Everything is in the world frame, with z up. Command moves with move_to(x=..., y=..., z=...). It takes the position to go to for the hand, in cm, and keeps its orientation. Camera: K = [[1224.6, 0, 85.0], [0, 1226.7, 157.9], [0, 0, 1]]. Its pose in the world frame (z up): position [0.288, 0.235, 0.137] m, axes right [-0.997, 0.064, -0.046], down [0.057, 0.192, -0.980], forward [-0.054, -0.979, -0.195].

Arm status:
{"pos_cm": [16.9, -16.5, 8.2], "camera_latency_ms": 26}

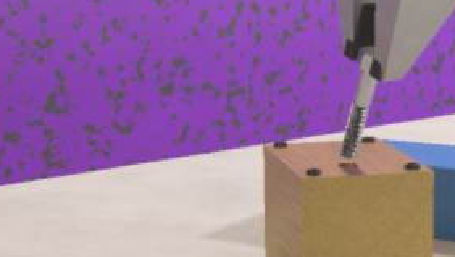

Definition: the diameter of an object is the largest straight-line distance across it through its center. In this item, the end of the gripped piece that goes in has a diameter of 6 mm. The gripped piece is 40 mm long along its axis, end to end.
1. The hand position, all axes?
[16.9, -16.5, 8.2]
